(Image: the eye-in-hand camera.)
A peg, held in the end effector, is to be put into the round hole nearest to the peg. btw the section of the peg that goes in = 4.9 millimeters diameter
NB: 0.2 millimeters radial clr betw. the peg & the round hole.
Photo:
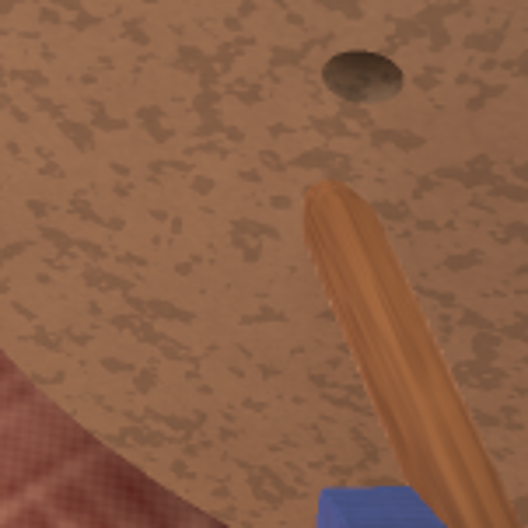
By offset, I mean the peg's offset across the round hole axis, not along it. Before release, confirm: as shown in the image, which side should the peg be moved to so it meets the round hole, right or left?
Right
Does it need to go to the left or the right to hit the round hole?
right
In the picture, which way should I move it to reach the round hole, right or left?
right
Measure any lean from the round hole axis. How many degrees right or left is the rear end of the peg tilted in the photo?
24° right.
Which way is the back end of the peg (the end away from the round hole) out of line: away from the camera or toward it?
Toward it
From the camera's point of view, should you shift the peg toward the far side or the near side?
The near side
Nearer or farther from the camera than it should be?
farther
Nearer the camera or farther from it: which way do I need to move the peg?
Nearer the camera.
